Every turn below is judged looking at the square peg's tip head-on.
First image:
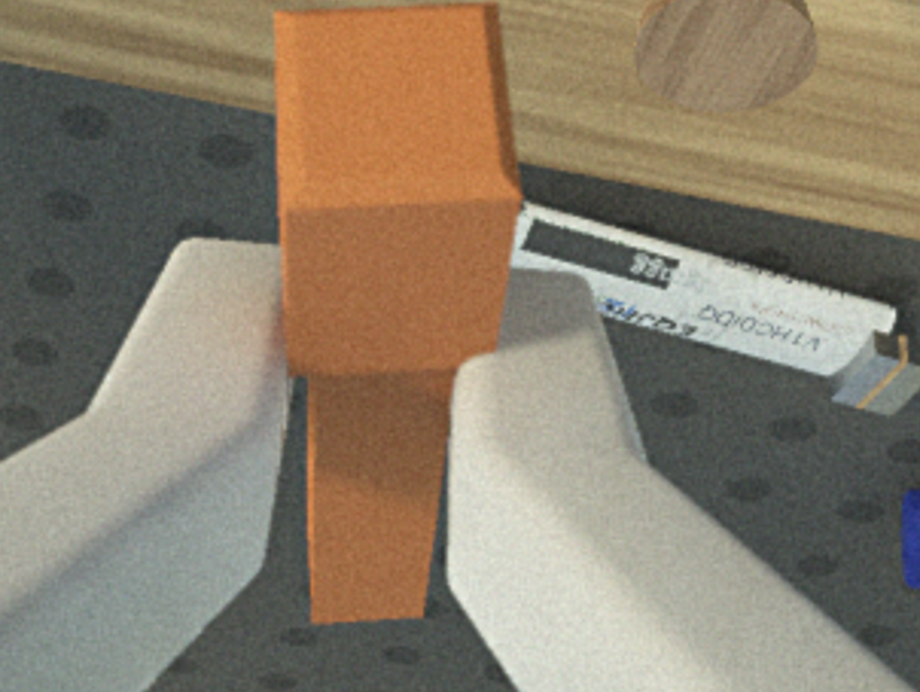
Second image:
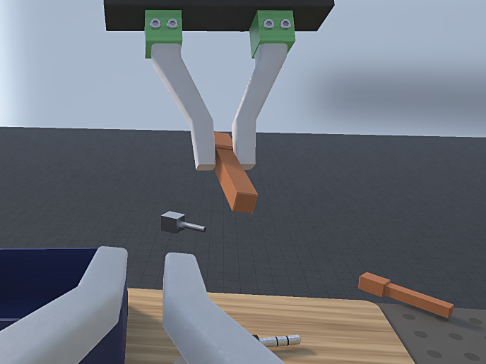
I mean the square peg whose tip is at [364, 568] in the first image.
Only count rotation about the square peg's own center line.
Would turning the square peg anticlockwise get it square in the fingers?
Yes
